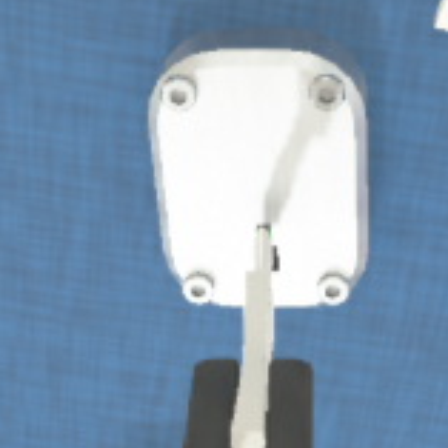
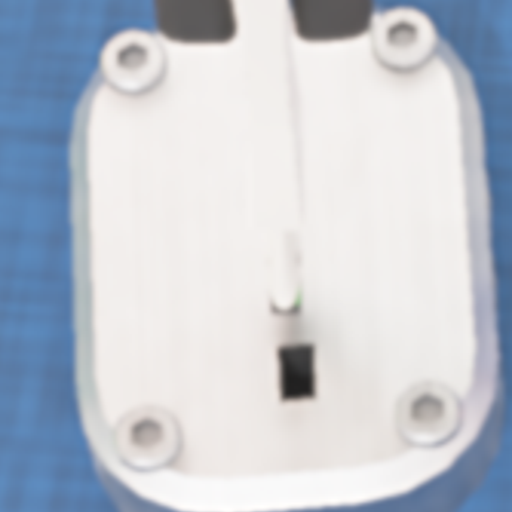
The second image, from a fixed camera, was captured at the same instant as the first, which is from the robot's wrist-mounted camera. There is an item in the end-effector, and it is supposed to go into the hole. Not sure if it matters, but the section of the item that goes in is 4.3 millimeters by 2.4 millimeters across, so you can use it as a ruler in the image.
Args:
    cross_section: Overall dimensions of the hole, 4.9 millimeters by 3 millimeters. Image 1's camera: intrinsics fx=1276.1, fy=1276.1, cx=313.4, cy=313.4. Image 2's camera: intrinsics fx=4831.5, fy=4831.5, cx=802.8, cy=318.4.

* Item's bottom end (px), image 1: (264, 235)
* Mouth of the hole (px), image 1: (269, 259)
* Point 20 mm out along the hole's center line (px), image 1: (257, 333)
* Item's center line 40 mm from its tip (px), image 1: (253, 395)
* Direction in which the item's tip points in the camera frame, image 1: [0.00, -0.55, 0.83]
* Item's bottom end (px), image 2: (286, 291)
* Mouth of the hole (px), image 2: (296, 372)
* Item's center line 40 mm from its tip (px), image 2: (264, 9)
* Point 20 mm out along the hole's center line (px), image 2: (270, 246)
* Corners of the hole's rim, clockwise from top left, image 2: (275, 346), (314, 342), (318, 399), (278, 402)
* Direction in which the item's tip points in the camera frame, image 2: [-0.06, 0.48, 0.87]
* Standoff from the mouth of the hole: 2 mm
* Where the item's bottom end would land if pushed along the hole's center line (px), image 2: (289, 306)
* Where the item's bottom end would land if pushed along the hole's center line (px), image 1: (265, 227)
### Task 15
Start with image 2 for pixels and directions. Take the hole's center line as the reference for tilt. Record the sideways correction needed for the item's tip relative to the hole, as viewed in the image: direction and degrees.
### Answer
Right, 4°
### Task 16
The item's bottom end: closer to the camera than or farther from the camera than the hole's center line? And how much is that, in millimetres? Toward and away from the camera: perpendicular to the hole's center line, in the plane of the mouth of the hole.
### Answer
Farther, 6 mm
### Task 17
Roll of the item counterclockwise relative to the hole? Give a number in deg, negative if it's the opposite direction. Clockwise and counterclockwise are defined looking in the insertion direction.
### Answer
-2
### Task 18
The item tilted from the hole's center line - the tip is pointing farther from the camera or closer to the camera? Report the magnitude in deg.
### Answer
0°
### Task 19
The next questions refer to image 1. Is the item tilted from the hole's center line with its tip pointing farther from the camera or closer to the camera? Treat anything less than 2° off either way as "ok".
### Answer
ok
